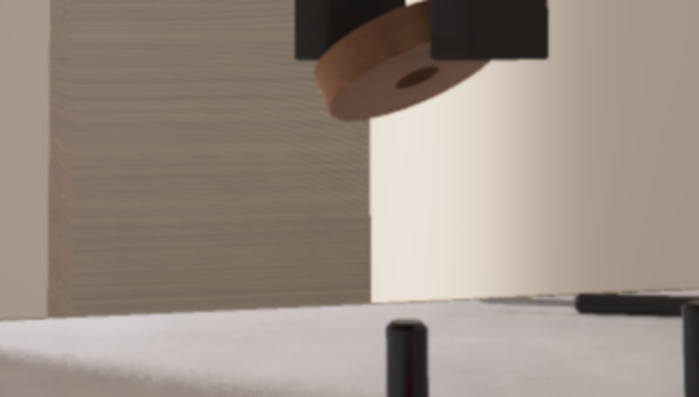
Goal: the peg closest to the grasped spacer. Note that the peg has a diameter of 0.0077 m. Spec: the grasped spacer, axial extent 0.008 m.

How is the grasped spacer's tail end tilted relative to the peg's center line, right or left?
Left
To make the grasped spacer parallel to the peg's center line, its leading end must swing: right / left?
Left
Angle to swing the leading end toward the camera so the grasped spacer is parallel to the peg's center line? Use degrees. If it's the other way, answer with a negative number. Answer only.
-19
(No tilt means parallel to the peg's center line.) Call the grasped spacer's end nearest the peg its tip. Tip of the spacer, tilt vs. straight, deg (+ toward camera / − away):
19°
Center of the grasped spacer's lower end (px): (417, 77)
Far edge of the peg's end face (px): (406, 318)
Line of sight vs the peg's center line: 80°
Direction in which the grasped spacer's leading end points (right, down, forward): [0.36, 0.84, -0.40]
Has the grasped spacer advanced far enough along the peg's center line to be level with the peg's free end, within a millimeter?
No
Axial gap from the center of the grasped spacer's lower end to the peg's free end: 44.0 mm
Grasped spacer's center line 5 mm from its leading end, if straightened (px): (416, 49)
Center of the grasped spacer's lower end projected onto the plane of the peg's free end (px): (420, 323)
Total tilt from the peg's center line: 29°
